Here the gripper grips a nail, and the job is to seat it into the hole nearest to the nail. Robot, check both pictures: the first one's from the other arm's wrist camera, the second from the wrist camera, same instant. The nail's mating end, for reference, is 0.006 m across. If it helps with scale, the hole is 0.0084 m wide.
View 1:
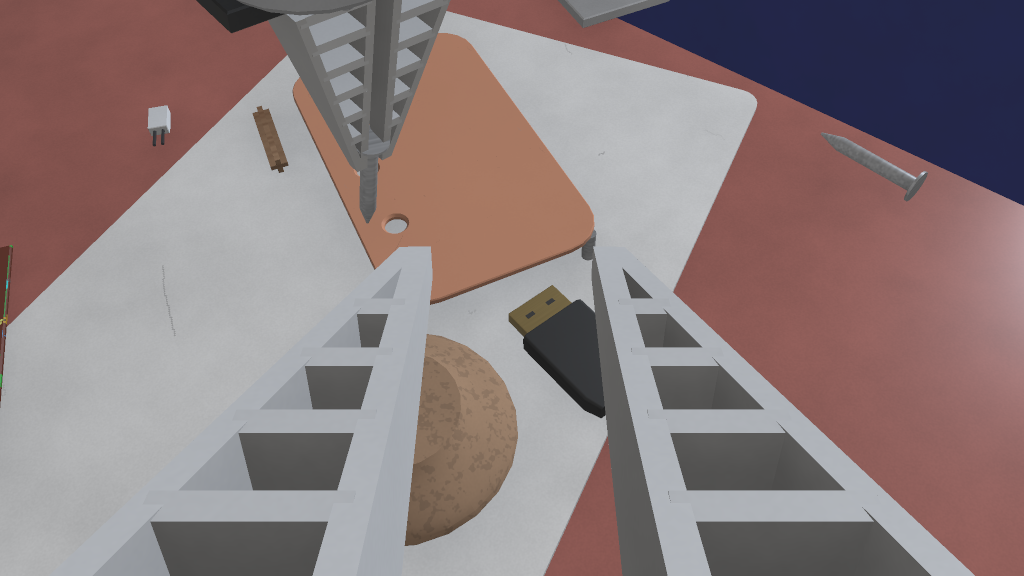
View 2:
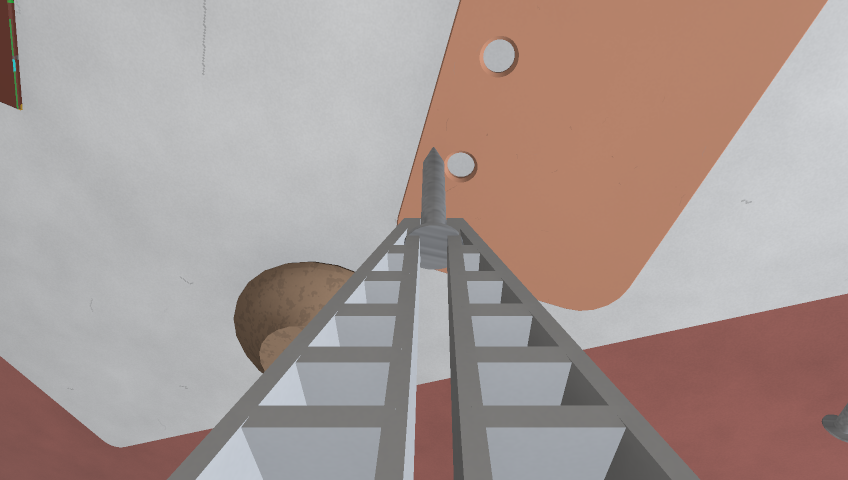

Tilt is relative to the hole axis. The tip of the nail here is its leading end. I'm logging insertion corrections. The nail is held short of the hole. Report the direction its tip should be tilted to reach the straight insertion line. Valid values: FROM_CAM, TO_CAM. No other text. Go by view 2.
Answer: FROM_CAM

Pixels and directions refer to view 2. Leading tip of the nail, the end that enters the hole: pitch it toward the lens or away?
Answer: Away

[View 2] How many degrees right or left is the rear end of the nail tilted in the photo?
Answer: 7° right.

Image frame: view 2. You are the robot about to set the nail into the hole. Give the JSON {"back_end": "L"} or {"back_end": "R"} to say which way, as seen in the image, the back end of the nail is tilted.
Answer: {"back_end": "R"}

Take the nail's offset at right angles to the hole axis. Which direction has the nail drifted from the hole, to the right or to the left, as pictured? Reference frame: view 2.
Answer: It has drifted to the left.

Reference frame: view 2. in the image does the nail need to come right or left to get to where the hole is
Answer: right

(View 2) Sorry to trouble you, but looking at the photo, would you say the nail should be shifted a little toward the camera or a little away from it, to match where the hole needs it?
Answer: away
